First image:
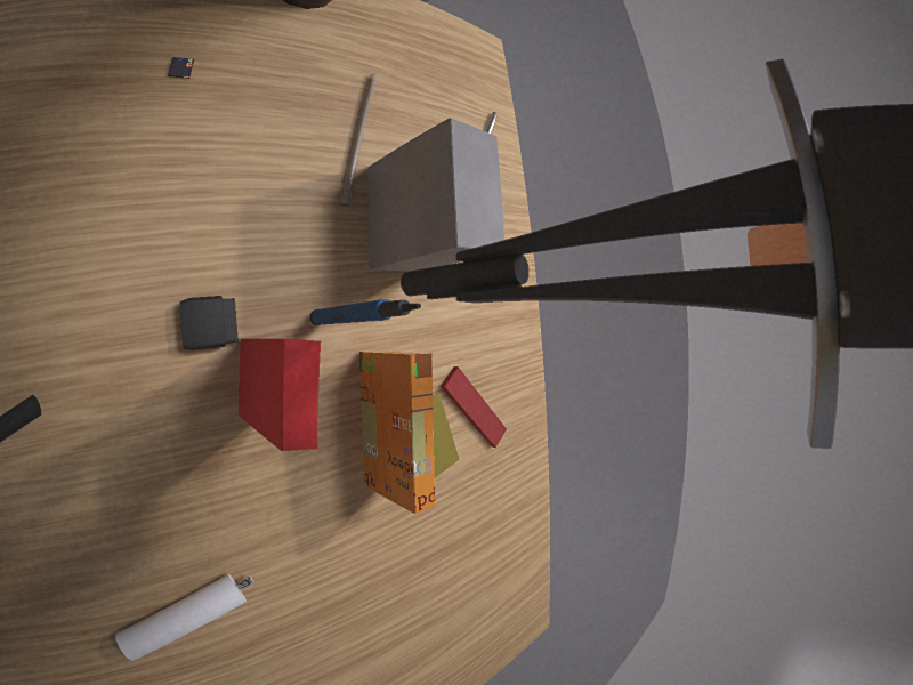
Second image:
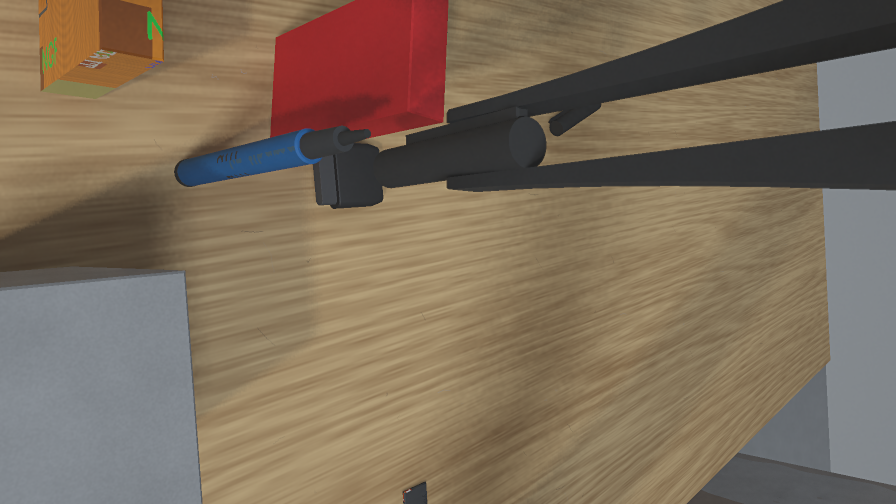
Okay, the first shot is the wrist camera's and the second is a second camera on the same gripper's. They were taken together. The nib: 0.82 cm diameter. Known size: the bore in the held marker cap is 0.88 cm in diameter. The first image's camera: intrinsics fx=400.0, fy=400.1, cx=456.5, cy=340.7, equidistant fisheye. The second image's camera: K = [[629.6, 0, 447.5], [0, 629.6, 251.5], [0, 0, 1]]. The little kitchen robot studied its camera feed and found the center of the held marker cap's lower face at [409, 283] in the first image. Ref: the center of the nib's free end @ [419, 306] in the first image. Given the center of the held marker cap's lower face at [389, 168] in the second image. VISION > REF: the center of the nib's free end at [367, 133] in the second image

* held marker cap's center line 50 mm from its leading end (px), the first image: [508, 270]
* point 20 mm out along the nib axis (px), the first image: [448, 303]
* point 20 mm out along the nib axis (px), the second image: [417, 122]
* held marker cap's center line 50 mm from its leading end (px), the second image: [510, 146]
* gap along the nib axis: 1.3 mm
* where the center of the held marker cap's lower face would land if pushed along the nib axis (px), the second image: [386, 169]
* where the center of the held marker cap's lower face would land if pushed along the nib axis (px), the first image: [407, 284]
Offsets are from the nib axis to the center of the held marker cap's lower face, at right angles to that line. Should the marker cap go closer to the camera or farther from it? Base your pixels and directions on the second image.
Closer
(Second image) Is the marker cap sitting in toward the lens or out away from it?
out
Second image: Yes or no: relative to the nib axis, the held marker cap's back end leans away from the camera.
no
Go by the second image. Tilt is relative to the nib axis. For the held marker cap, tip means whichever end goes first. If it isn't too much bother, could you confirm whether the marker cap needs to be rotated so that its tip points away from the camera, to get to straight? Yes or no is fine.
No
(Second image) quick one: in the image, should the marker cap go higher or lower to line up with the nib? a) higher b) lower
a
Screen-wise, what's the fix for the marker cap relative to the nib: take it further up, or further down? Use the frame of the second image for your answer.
Take it further up on the screen.
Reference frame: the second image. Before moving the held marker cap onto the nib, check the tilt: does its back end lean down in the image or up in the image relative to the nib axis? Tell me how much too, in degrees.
up, 1 degree
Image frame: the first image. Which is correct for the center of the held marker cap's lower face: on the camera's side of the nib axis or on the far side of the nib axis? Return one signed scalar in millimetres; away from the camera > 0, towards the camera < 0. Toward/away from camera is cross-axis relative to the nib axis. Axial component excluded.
-4.8
